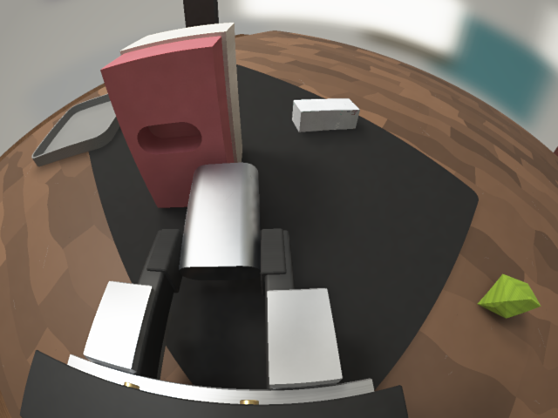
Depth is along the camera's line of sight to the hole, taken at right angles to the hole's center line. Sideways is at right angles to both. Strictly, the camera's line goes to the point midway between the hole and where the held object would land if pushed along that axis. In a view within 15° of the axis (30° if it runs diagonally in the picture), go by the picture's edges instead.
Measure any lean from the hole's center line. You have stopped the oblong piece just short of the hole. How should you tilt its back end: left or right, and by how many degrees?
Left, 3°
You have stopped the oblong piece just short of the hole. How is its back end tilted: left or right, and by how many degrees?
Right, 3°
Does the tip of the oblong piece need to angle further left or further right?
Further right
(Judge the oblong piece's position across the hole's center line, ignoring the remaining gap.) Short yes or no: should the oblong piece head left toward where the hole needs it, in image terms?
Yes
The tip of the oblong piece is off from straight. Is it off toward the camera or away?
toward
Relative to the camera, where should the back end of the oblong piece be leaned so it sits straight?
Toward the camera
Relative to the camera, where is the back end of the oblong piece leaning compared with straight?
Away from the camera
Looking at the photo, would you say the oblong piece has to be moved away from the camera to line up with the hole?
No
